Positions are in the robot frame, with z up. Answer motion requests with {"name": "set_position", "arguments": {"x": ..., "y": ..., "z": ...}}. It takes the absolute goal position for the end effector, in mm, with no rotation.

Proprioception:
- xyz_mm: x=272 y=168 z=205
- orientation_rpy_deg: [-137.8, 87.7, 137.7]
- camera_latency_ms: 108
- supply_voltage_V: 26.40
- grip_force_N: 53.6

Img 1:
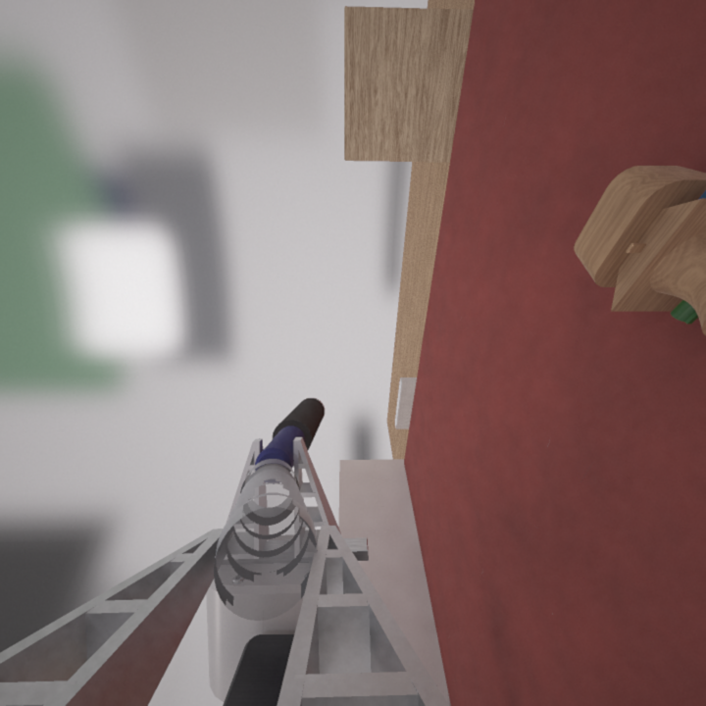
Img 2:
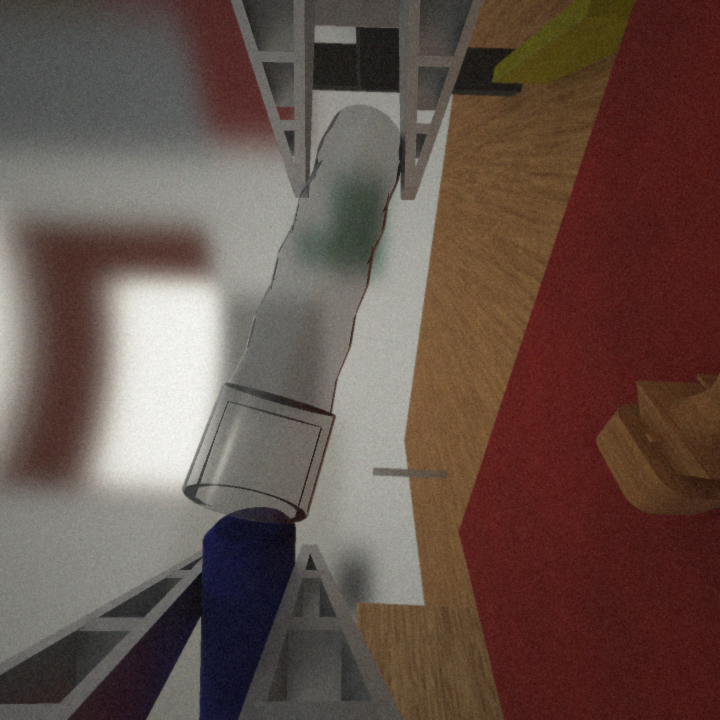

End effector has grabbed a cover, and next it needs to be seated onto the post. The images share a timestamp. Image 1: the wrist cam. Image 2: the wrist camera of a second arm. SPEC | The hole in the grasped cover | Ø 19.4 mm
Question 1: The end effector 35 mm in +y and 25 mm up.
{"name": "set_position", "arguments": {"x": 272, "y": 203, "z": 230}}
